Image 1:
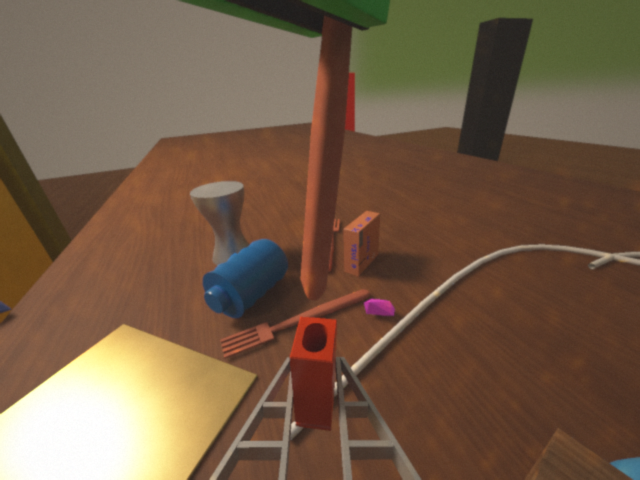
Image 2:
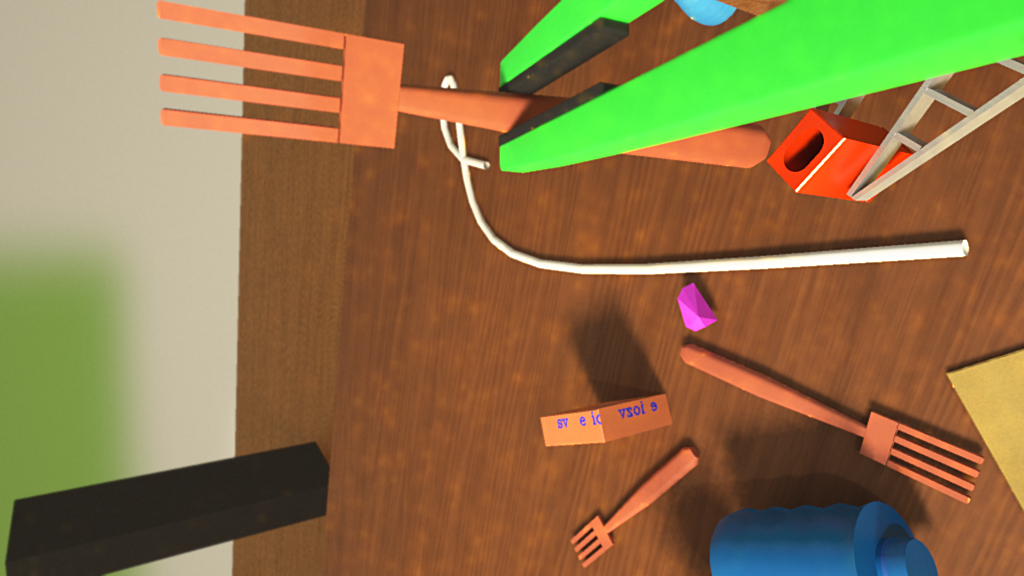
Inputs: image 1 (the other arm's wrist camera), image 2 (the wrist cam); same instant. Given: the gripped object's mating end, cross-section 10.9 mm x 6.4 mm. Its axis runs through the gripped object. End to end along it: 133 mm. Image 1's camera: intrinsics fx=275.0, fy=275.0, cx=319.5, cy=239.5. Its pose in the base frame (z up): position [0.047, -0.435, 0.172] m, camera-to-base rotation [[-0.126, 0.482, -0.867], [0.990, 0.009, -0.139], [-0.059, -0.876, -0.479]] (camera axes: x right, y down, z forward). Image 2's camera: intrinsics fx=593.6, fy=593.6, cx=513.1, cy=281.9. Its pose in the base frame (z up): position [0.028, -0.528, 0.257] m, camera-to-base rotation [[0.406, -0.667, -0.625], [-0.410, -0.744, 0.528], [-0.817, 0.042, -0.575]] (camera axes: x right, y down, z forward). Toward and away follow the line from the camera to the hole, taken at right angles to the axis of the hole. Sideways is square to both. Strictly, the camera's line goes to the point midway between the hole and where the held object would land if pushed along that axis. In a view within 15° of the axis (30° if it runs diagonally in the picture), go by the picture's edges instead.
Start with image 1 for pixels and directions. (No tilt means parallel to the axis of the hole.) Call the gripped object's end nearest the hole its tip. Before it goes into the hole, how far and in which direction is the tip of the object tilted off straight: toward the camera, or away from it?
4° toward the camera

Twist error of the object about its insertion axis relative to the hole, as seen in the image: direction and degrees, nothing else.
counterclockwise 26°

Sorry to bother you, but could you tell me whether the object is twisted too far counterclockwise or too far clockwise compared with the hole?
Counterclockwise

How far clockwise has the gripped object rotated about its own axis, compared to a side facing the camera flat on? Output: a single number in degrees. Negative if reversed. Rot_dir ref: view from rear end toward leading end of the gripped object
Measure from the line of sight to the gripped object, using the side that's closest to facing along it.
-21

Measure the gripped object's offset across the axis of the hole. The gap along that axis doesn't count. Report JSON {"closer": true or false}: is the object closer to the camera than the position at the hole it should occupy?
{"closer": false}

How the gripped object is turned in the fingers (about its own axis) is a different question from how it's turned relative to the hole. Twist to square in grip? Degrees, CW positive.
-22°

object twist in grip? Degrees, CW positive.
+22°

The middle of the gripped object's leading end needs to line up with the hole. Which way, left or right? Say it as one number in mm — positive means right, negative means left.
+0.7

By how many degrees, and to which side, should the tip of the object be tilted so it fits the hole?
5° to the right

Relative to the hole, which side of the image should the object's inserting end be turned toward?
Right
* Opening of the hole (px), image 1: (315, 336)
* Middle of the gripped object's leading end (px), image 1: (312, 294)
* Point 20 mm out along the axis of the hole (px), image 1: (314, 289)
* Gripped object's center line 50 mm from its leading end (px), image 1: (328, 118)
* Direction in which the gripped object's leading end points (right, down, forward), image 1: [-0.09, 0.91, 0.41]
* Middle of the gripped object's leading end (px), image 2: (763, 148)
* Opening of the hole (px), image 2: (803, 150)
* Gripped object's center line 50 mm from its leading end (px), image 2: (599, 125)
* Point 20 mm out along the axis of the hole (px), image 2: (757, 140)
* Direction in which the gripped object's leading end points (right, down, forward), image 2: [0.90, 0.00, 0.44]
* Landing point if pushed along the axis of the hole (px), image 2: (802, 155)
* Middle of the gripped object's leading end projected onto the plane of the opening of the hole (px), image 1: (313, 333)

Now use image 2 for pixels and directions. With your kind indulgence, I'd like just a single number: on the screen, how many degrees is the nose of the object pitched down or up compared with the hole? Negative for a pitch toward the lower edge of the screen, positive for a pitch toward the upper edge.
+2°
